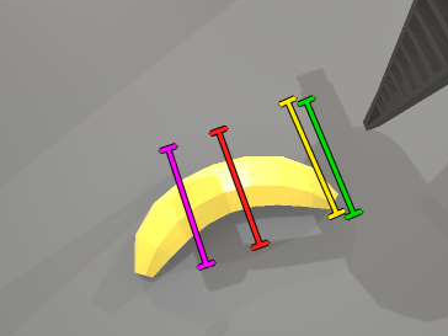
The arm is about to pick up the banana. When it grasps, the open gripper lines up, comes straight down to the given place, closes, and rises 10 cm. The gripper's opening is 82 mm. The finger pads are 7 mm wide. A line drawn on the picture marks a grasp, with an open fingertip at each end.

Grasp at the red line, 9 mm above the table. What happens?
It's held firmly, and lifts cleanly.
